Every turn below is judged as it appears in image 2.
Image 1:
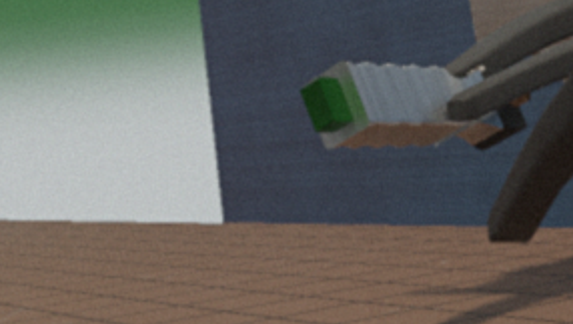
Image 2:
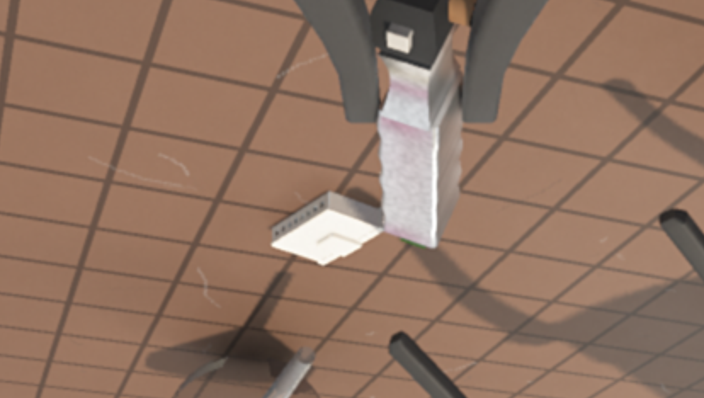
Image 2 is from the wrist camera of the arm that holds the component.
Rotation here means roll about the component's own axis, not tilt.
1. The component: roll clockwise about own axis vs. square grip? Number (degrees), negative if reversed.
+22
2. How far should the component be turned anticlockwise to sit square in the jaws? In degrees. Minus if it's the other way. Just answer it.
+22
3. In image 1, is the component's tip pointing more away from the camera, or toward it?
Toward
